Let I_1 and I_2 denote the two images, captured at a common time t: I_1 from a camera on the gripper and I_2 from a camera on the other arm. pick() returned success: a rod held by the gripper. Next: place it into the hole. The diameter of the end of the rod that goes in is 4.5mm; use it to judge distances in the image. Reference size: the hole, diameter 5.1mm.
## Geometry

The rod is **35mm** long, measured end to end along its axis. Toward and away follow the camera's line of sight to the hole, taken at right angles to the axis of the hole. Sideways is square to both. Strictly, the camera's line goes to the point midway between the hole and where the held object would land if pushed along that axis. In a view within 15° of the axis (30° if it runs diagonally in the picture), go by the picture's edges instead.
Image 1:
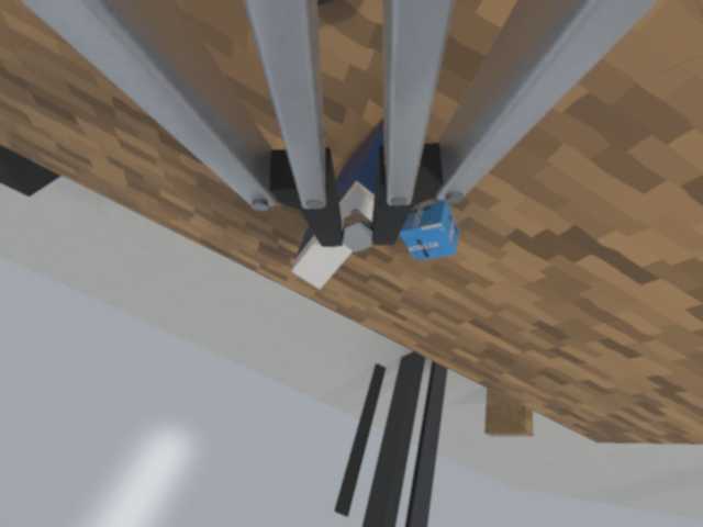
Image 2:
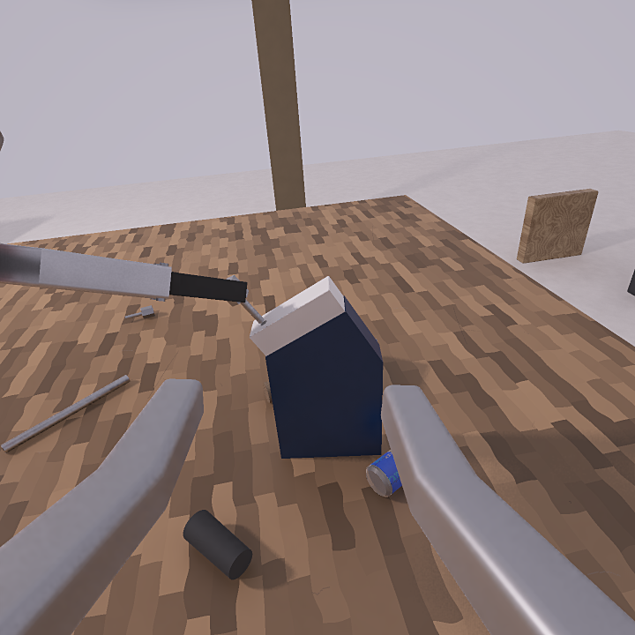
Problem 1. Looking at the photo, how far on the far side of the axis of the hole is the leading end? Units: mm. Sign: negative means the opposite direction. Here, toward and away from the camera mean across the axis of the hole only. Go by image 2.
-0.1
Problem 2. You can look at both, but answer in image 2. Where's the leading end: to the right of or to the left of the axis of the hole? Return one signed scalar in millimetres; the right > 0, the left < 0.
-0.2
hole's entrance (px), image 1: (355, 213)
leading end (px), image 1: (355, 214)
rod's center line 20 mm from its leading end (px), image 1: (356, 226)
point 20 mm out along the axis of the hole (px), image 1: (355, 226)
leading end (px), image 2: (261, 321)
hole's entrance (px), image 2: (263, 323)
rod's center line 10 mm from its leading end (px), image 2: (251, 310)
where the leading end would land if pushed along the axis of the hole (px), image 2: (263, 323)
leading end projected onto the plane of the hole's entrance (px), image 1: (355, 213)
